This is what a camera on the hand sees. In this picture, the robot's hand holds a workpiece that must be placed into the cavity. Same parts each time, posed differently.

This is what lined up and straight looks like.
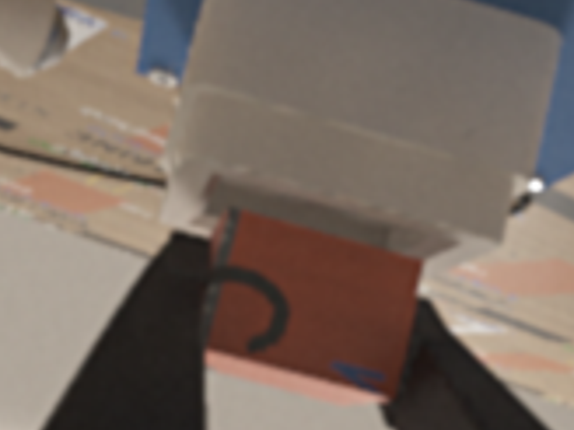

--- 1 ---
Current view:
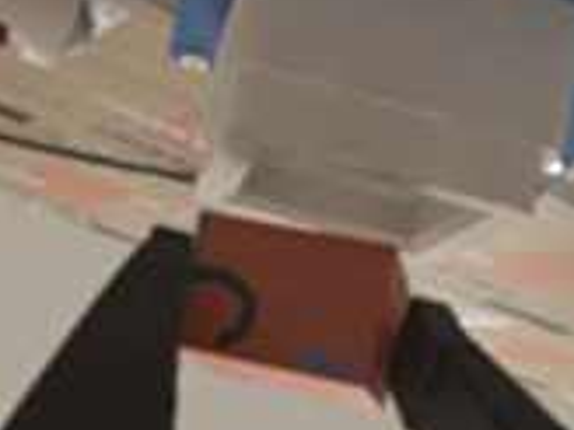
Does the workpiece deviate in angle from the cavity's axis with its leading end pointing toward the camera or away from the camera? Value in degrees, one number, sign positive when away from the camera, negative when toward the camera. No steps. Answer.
0
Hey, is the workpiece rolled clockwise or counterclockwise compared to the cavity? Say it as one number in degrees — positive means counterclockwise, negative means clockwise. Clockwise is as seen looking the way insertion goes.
22
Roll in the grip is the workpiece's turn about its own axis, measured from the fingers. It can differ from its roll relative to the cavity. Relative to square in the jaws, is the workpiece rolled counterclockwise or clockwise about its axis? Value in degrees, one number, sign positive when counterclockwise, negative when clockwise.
22
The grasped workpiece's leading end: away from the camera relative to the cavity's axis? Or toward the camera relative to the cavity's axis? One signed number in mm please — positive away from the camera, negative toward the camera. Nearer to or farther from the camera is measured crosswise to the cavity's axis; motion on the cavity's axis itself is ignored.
-4.7
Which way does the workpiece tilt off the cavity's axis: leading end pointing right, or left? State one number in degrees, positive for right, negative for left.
0
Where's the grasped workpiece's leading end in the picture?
(312, 252)

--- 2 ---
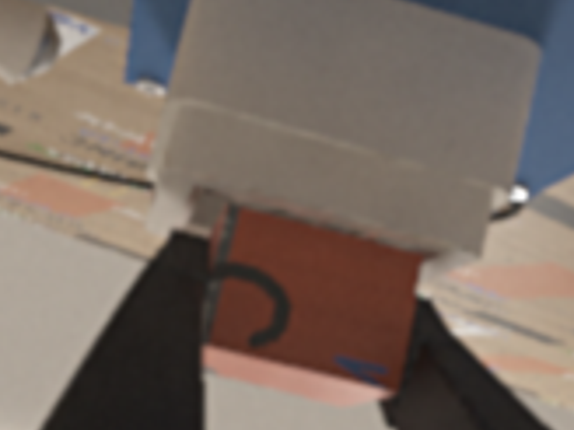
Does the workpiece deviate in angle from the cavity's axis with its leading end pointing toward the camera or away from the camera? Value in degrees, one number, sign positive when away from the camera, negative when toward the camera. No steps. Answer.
2
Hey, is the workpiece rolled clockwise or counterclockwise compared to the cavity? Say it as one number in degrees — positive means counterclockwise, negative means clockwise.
0
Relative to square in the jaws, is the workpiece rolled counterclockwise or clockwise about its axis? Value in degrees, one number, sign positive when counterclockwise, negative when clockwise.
0
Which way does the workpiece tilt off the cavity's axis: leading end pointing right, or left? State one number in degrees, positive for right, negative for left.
-1
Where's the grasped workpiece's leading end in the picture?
(304, 250)

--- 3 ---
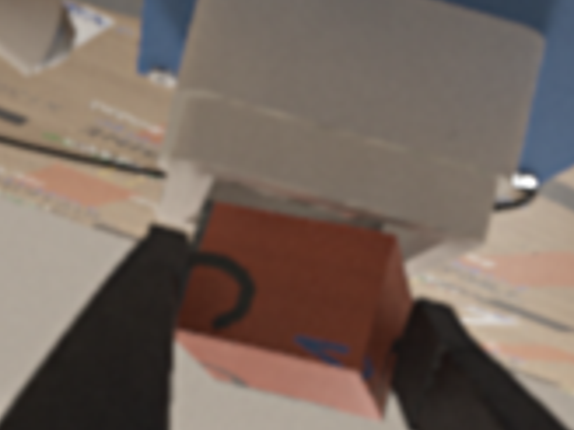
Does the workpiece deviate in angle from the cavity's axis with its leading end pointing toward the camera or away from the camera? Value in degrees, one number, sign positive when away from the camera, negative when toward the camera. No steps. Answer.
7
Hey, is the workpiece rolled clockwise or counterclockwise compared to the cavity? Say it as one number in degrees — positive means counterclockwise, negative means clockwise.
24
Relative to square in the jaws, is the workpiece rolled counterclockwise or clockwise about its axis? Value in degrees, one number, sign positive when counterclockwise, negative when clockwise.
25
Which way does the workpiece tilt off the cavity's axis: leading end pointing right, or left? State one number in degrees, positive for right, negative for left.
3
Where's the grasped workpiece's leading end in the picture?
(315, 253)

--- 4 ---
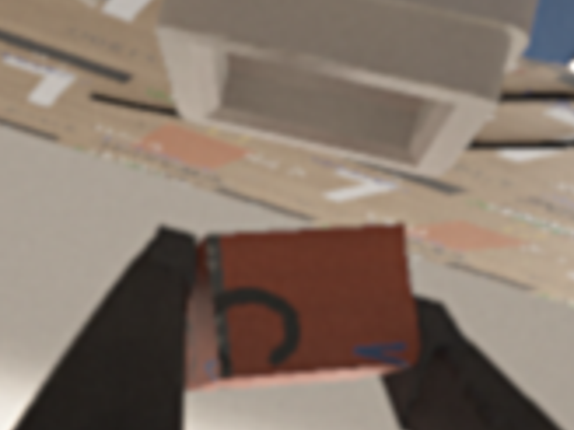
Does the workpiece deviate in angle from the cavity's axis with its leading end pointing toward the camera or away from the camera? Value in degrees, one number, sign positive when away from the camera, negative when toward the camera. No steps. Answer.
2
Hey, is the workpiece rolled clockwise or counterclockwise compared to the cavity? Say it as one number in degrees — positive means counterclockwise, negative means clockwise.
-13
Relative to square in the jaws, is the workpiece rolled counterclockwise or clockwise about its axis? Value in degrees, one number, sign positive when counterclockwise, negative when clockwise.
-3
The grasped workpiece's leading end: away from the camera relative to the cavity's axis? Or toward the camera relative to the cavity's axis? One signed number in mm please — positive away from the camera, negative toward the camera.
5.7
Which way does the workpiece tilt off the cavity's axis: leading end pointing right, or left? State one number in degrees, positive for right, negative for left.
-19
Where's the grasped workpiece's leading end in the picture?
(281, 247)

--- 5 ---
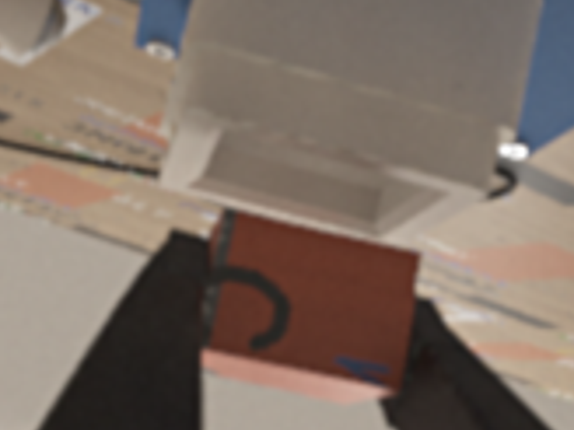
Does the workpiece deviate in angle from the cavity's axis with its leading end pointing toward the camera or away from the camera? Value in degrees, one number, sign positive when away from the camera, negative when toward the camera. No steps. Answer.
1
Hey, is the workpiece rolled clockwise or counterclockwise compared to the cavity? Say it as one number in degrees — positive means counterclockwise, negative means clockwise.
0
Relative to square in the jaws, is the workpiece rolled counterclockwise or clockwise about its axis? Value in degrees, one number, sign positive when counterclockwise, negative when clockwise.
0
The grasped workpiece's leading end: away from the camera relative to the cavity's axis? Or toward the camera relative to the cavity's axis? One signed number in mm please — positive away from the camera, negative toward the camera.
-5.6
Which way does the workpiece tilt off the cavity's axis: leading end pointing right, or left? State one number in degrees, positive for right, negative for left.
-2
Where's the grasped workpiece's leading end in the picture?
(302, 249)

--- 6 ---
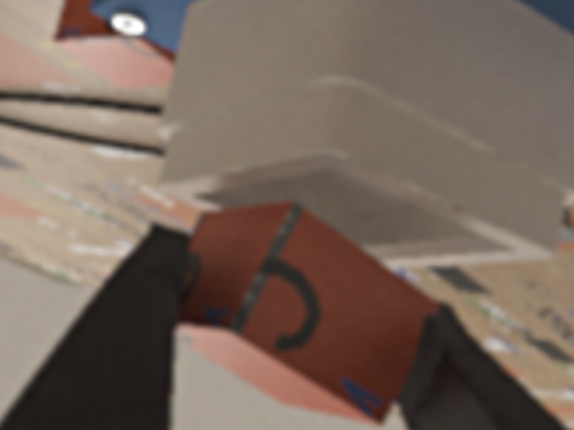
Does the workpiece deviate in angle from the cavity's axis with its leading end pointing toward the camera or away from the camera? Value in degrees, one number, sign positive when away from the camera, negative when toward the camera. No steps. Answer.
4
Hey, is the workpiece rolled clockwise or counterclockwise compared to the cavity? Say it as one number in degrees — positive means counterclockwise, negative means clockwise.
5
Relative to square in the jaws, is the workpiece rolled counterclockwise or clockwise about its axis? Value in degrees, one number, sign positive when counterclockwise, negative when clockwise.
-21
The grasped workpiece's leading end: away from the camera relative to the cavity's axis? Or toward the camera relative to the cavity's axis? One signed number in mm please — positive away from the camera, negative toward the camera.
0.9
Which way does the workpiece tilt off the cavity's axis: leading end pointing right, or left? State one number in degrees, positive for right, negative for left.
13
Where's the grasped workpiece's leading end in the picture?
(316, 254)

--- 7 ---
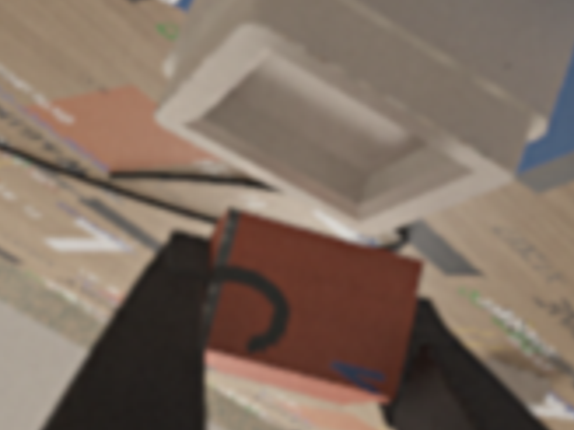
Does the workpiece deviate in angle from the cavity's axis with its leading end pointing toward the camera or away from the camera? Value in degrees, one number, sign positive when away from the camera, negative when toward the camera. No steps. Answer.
-7
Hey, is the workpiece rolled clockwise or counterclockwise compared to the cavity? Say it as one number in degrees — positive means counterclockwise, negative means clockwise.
12
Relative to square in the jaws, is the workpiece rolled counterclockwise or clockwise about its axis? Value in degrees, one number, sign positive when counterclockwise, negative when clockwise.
0
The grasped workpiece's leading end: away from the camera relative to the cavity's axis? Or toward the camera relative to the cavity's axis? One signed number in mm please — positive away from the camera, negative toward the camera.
1.1
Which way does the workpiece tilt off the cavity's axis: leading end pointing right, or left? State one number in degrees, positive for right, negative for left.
-8
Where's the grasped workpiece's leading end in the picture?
(306, 250)
